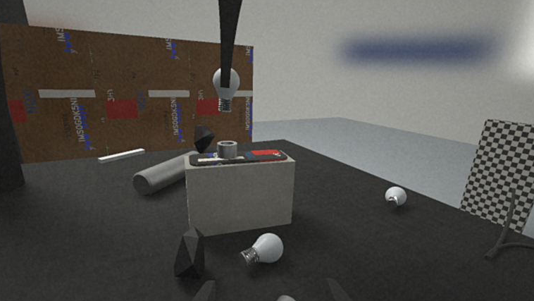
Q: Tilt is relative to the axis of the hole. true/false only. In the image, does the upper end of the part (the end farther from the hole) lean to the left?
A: false

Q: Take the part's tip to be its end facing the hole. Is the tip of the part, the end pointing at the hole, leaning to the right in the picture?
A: No

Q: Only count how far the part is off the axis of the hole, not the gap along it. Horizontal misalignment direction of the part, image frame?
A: left
